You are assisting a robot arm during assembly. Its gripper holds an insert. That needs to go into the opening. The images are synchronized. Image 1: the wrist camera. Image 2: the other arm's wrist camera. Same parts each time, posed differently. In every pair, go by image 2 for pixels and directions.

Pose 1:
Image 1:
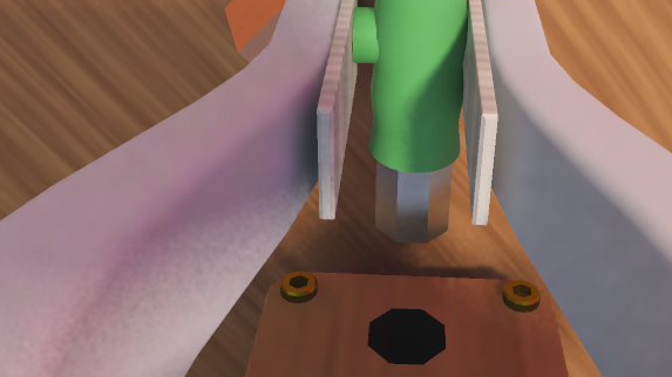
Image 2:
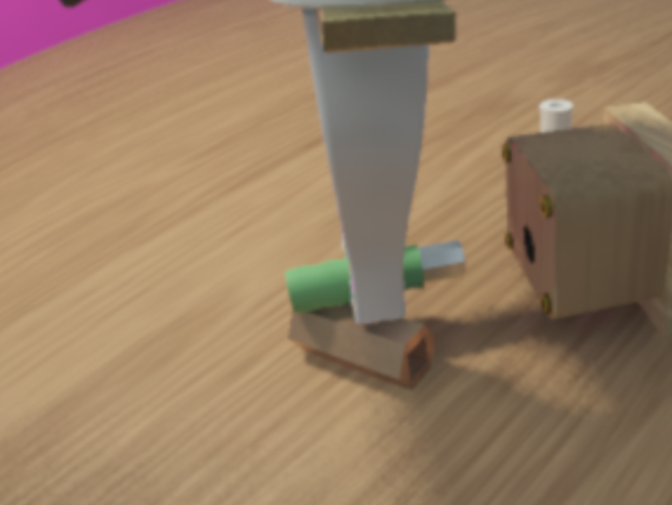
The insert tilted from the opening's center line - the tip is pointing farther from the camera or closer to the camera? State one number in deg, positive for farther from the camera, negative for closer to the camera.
0
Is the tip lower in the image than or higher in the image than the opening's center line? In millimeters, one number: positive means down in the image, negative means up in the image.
0
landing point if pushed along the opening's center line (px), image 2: (529, 245)

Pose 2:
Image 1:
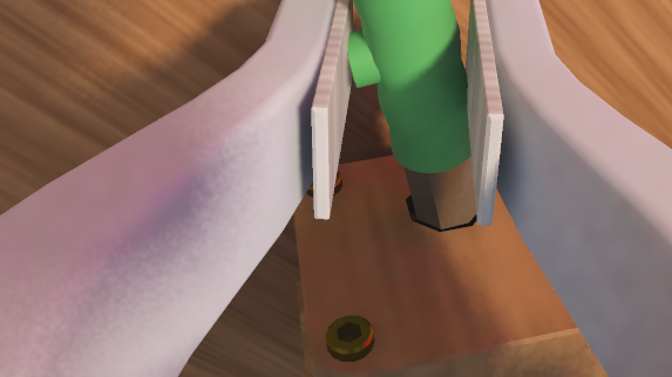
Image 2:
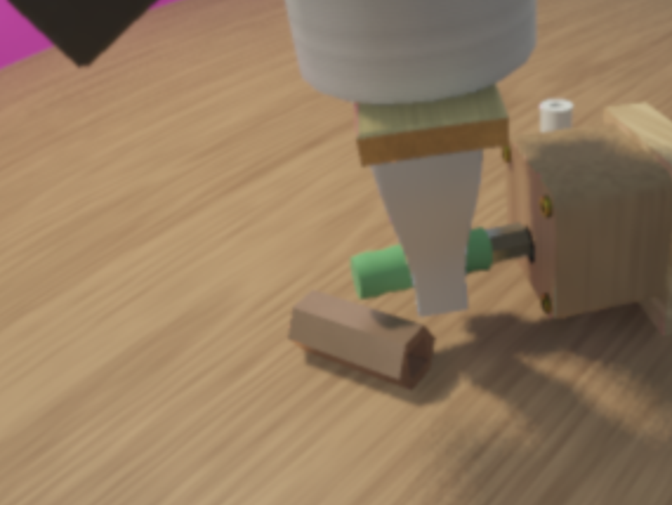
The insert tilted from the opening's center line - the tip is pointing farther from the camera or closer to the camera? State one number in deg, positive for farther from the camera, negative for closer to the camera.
8
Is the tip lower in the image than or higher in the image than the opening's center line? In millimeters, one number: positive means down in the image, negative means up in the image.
-2
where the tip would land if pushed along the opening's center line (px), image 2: (528, 238)

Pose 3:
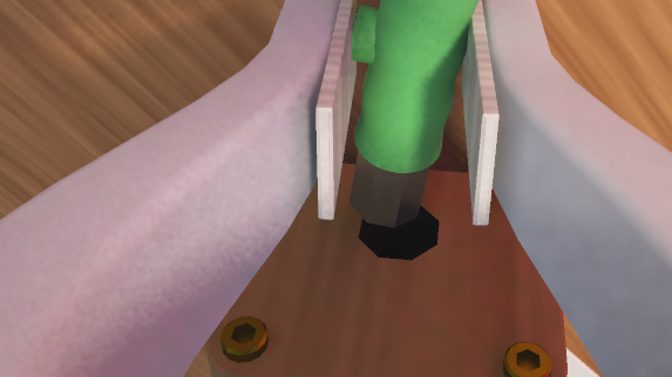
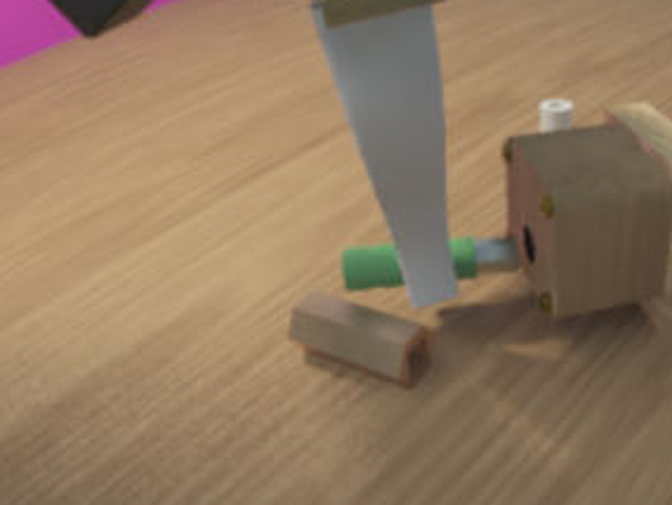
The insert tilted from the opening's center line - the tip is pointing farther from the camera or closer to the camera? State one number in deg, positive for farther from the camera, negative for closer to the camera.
-7
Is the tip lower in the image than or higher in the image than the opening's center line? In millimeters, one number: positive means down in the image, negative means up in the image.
2
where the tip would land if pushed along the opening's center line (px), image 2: (531, 251)

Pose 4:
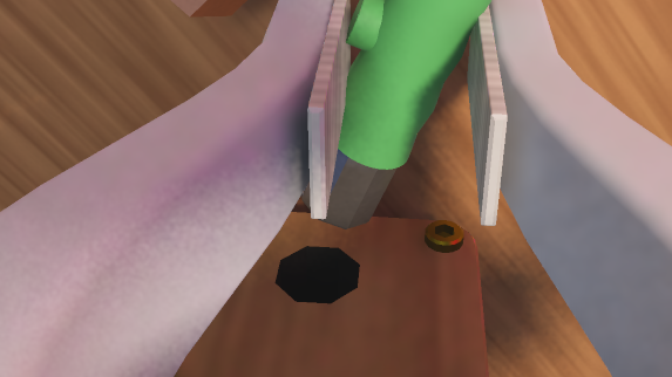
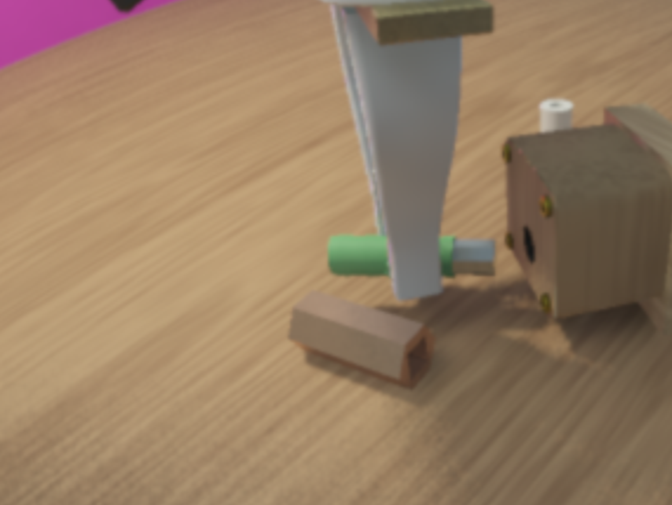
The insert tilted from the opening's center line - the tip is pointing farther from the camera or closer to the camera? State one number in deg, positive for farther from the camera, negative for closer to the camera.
-17
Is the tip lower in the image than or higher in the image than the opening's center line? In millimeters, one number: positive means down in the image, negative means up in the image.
2
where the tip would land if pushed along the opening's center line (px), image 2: (527, 252)
